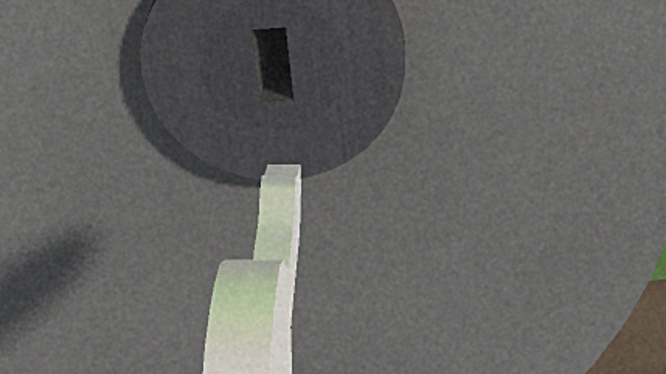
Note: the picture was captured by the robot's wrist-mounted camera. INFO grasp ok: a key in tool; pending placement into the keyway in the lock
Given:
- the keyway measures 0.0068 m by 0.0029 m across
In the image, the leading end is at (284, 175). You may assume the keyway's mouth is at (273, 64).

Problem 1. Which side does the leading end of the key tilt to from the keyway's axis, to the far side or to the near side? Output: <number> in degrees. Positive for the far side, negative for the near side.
0
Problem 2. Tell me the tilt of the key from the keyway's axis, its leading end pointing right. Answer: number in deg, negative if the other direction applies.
0
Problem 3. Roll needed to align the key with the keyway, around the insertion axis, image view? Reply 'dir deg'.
ccw 4
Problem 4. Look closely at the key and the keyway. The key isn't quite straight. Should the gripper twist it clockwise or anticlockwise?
anticlockwise
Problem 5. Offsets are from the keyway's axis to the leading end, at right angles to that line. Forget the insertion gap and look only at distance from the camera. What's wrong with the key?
Too far from the camera.
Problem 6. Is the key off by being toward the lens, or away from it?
Away from the lens, 1 mm.
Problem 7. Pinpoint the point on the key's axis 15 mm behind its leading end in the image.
(271, 283)
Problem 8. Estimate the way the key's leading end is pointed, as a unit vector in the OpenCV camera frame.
[0.00, -0.44, 0.90]
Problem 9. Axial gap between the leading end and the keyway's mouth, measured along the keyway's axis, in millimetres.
17 mm
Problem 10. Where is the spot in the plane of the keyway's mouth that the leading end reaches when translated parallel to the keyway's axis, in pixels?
(296, 79)
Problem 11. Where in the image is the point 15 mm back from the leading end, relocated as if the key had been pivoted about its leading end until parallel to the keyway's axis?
(271, 283)
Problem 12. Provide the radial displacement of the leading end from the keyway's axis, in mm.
2
